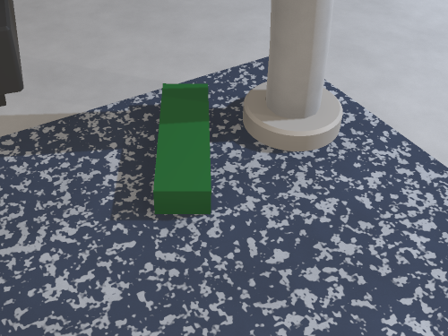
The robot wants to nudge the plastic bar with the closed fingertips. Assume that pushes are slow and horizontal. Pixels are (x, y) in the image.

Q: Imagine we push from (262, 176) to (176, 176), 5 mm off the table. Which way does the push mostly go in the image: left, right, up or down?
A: left

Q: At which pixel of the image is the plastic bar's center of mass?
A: (184, 141)

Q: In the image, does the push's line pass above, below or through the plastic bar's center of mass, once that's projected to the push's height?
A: Below it

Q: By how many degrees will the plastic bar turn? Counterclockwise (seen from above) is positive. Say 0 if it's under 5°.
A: -23
